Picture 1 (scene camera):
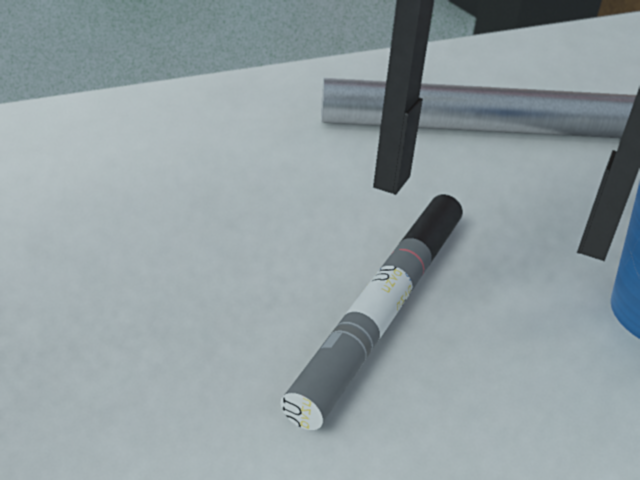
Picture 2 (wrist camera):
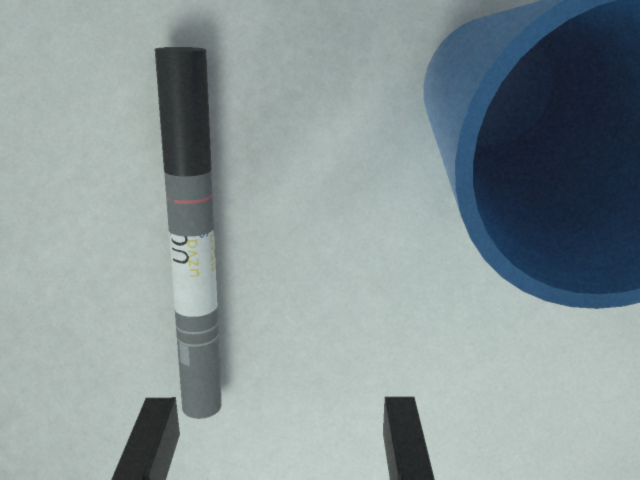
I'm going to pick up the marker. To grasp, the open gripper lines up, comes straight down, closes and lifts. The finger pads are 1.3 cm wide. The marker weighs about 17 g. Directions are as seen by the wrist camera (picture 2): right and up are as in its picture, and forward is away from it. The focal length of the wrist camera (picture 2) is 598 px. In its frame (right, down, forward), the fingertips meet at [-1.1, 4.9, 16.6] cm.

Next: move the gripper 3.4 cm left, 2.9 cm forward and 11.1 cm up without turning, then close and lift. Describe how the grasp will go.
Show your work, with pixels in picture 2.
Open fingertips: [95, 48] and [270, 48]
Their height above the table: 0.5 cm
Way in: clear.
The fingers overlap it by 1.2 cm from their tips.
Width at the pads: 1.5 cm
Once gripped, the pads press on it head-on.
Weight: about 17 g
Center of mass: [192, 248], 6.8 cm horizontally from the middle of where it's gripped
The pads can hold that.
Answer: It's held firmly, and lifts cleanly.
